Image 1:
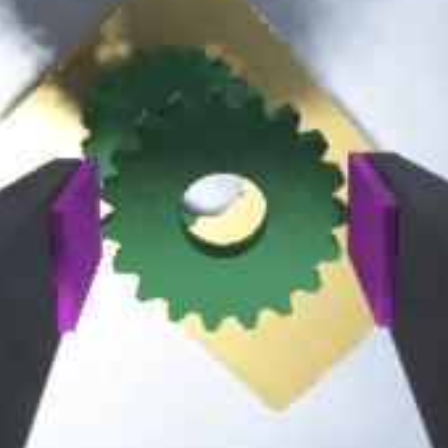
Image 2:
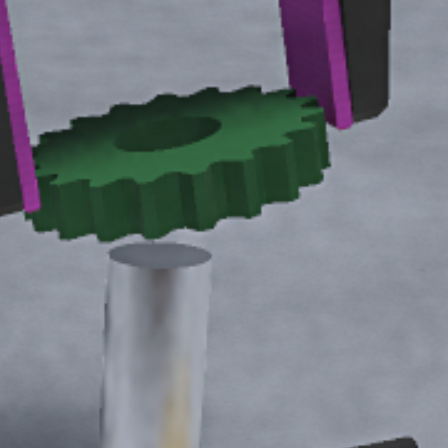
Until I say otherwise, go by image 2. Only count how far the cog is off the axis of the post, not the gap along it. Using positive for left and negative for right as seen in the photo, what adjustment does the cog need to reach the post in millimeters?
+1.6 mm
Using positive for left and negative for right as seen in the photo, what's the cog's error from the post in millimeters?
-1.6 mm
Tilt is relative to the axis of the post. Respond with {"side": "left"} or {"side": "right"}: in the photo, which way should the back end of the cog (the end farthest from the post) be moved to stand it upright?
{"side": "right"}
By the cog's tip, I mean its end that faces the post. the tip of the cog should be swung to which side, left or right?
left
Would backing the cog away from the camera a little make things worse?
No
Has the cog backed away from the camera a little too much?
No
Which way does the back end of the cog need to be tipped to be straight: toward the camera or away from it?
The back end needs to be tipped away from the camera.
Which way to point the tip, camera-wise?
Toward the camera.
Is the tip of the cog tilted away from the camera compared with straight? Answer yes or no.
yes
